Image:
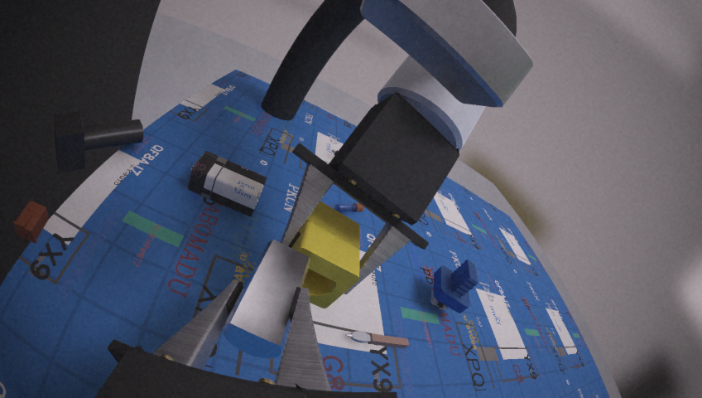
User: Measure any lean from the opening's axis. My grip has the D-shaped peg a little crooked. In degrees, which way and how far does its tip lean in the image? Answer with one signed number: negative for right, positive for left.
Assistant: -4°
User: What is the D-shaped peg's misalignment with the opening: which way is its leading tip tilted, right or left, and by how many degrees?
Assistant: Right, 4 degrees
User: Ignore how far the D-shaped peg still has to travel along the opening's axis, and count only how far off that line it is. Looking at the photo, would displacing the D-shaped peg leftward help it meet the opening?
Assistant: No
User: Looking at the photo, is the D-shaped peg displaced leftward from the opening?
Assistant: Yes
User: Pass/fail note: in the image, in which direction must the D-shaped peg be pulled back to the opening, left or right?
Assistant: Right
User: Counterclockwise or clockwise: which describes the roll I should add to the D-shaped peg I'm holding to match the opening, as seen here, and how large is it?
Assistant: Clockwise, 8°.
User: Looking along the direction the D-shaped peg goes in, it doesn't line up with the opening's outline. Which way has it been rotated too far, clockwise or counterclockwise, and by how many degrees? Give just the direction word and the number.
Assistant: counterclockwise 8
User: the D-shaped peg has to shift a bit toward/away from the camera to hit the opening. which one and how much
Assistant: away, 18.0 mm
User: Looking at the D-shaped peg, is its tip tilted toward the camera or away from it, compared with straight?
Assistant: away
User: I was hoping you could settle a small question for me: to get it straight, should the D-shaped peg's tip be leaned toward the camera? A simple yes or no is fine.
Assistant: Yes
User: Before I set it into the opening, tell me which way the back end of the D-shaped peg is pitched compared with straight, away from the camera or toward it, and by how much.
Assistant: Toward the camera by 2°
